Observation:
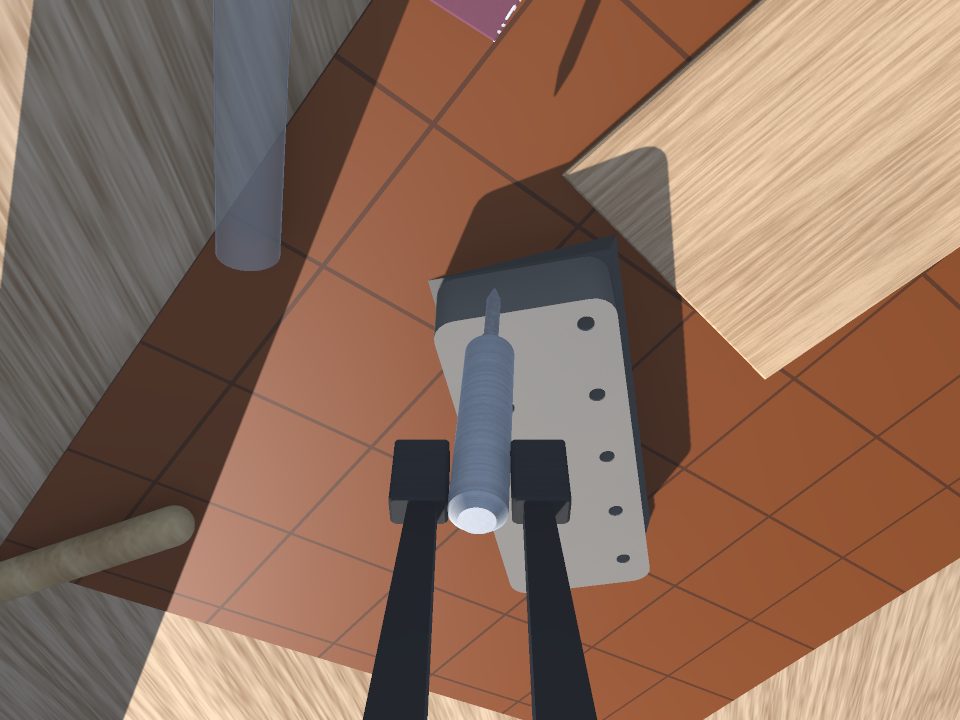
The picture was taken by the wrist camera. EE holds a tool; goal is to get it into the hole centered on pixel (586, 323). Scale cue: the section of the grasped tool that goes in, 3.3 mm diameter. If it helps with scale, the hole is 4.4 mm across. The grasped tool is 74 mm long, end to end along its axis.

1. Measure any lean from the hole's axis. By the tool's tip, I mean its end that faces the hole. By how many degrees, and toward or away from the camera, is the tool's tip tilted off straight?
4 degrees, away from the camera.
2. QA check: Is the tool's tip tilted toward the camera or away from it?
The tip is tilted 4° away from the camera.
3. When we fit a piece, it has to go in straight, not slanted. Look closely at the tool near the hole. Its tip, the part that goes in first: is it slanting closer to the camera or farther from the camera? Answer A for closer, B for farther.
B
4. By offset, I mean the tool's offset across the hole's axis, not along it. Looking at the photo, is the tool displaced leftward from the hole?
Yes
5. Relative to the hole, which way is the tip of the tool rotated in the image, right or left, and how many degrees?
Right, 3 degrees
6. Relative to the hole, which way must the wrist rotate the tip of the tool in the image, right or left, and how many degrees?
Left, 3 degrees
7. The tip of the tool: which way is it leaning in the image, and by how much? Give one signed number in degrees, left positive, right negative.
-3°
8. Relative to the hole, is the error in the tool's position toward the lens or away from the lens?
Toward the lens
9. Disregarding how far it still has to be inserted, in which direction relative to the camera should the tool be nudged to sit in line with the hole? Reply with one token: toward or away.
away
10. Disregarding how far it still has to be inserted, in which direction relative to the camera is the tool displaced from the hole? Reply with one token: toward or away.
toward
